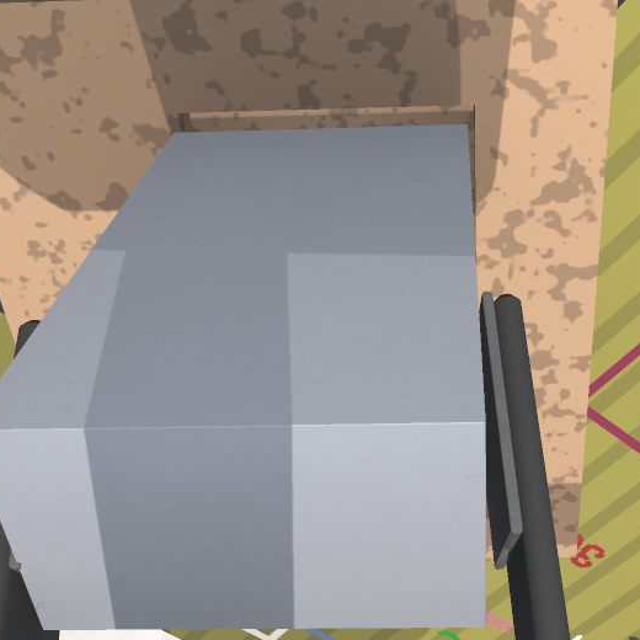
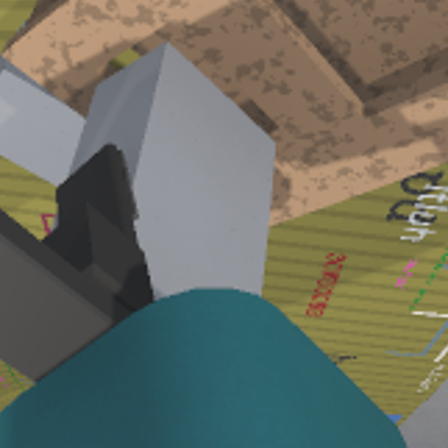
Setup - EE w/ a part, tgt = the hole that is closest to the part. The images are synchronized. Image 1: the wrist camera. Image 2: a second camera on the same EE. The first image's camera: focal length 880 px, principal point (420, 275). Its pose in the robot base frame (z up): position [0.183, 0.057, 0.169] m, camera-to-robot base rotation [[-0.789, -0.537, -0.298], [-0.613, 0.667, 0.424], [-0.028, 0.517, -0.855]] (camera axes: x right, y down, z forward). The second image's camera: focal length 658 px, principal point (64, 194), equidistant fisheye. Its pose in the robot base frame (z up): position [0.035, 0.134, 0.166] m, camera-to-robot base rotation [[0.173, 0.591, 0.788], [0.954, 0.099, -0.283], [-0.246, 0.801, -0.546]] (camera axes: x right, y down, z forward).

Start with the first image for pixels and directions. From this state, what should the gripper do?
It's lined up and straight, so push it straight in.
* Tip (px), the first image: (327, 206)
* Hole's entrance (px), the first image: (333, 191)
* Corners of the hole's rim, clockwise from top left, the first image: (177, 113), (474, 104), (476, 262), (207, 268)
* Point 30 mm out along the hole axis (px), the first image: (306, 293)
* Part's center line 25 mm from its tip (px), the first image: (305, 293)
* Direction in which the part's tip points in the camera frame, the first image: [0.02, -0.51, 0.86]
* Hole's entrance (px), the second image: (190, 98)
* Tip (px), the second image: (188, 113)
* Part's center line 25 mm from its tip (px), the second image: (173, 190)
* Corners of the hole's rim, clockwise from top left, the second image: (95, 70), (169, 22), (281, 128), (206, 161)
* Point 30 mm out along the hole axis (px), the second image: (173, 189)
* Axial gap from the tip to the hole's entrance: 5.2 mm
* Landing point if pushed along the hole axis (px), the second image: (190, 99)
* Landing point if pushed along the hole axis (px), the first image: (331, 191)
